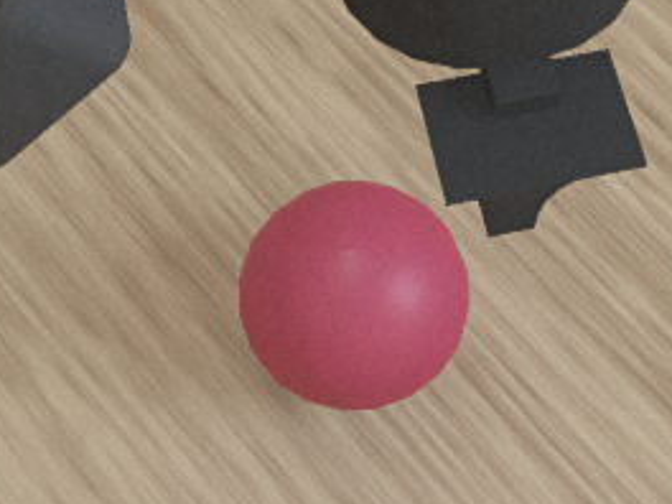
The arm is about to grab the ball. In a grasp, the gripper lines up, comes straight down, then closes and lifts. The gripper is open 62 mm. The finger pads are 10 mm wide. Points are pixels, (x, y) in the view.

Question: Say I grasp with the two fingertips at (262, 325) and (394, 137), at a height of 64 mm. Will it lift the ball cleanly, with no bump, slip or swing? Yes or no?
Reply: No
